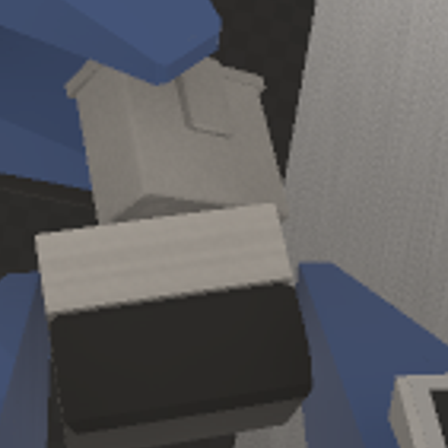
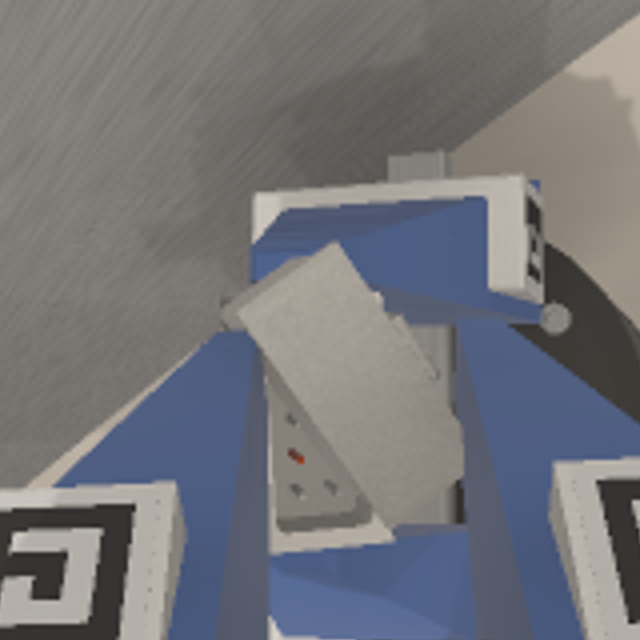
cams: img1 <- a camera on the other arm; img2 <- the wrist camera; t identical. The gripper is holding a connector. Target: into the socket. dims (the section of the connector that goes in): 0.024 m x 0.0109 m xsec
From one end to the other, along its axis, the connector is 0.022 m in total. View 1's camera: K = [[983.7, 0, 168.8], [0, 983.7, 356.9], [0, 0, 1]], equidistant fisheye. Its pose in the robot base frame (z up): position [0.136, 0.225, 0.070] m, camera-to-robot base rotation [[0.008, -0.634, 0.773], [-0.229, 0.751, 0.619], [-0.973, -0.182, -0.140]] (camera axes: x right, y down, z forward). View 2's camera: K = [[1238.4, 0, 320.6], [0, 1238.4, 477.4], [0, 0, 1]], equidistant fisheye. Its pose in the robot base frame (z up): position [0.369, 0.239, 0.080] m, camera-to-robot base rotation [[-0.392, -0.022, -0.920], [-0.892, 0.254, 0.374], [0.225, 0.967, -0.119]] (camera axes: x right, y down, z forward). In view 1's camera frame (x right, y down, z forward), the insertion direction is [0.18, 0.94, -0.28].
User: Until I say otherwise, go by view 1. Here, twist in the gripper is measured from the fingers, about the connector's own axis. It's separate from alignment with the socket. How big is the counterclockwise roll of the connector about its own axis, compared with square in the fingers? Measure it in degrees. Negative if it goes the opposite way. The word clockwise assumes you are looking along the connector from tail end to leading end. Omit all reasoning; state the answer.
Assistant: 32
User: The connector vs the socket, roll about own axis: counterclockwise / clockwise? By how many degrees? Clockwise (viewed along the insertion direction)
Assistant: 32° counterclockwise
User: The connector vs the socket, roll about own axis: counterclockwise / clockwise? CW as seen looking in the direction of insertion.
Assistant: counterclockwise
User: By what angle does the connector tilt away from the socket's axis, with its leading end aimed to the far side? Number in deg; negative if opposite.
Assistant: 0
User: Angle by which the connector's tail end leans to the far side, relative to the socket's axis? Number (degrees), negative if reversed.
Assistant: 0
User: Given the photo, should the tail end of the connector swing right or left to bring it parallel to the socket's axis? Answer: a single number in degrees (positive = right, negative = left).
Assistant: 0
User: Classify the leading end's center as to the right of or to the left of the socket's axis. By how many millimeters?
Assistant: 6.2 mm right
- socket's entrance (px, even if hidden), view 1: (152, 245)
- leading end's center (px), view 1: (198, 223)
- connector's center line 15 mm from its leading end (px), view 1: (176, 123)
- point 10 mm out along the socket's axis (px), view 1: (139, 175)
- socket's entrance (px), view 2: (319, 424)
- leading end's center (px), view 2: (319, 370)
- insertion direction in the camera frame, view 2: [-0.19, -0.16, 0.97]
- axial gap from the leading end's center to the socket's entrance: 2.1 mm
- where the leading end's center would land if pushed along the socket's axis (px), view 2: (315, 369)
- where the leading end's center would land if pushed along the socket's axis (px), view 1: (201, 238)
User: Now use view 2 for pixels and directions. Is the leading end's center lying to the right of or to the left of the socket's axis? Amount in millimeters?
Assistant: 0.4 mm left
